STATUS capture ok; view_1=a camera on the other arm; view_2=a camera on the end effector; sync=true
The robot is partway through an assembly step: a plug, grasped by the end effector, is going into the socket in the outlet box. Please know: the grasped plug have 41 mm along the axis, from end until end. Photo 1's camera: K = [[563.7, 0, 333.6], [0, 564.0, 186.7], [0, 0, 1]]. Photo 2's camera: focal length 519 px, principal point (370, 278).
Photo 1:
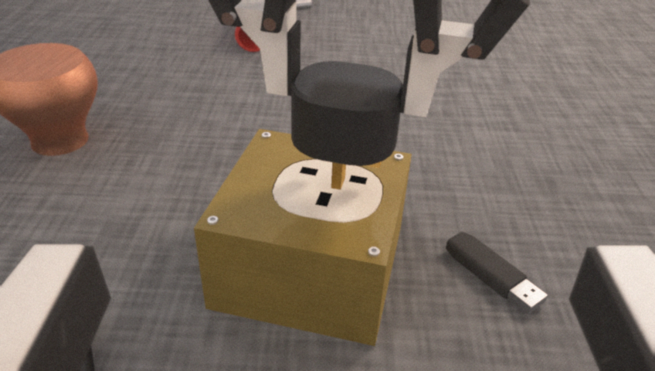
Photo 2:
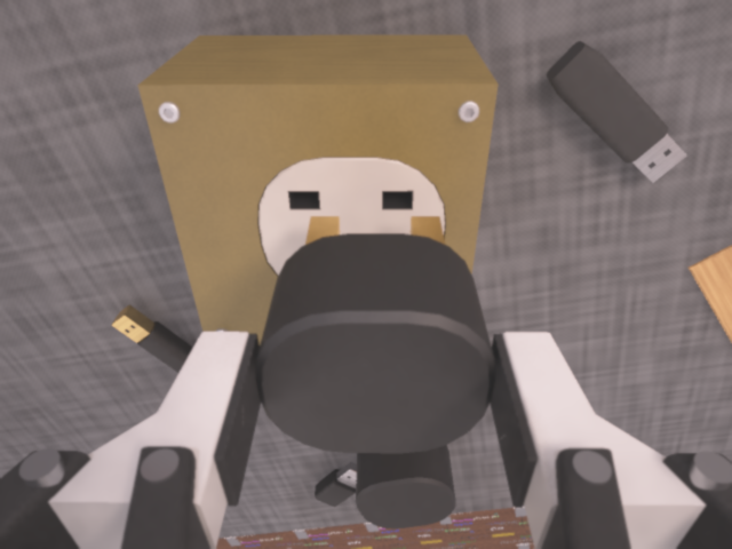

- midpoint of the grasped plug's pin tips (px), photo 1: (342, 173)
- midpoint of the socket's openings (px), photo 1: (328, 188)
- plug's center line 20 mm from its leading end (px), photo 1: (344, 131)
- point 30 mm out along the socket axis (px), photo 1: (330, 127)
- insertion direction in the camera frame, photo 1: [-0.04, 0.79, 0.61]
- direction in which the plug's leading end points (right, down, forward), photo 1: [-0.04, 0.79, 0.61]
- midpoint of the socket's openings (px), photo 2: (351, 234)
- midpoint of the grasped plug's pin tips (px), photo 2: (375, 258)
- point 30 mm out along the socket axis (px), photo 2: (346, 313)
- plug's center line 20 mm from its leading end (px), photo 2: (375, 314)
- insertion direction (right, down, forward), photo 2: [0.01, -0.60, 0.80]
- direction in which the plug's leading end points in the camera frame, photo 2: [0.01, -0.59, 0.80]
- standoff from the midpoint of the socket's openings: 9.4 mm
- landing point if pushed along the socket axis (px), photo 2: (375, 237)
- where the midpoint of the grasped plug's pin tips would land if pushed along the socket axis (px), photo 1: (341, 191)
